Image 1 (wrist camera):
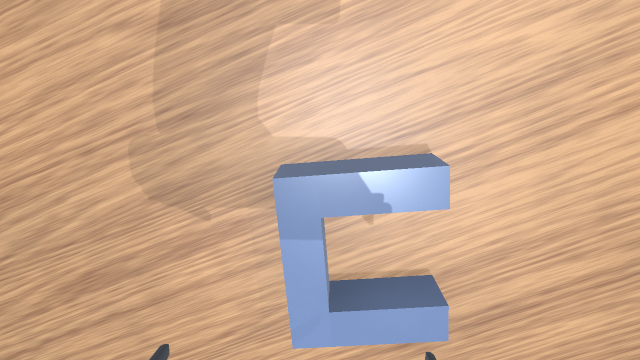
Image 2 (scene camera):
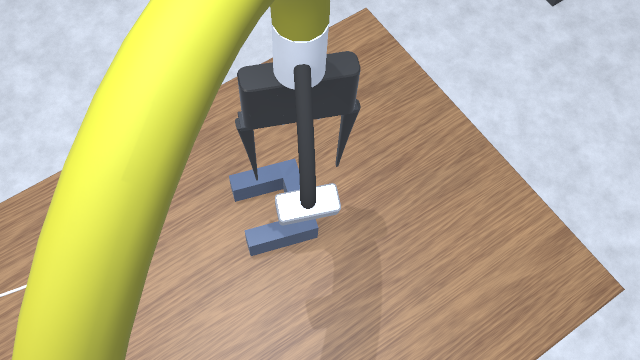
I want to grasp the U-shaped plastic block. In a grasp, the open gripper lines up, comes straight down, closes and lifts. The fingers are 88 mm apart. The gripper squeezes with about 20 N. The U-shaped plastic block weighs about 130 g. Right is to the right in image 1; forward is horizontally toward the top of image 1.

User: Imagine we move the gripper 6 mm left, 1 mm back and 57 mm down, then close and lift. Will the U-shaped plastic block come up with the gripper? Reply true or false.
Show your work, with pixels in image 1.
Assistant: Open fingertips: [207, 269] and [383, 274]
Their height above the table: 34 mm
Way in: clear.
Between the pads: nothing. They close 3 mm short of it.
Answer: false

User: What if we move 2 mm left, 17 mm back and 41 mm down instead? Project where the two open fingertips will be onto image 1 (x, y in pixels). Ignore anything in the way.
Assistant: [206, 318] and [395, 323]

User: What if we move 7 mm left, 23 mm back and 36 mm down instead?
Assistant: [194, 334] and [385, 340]
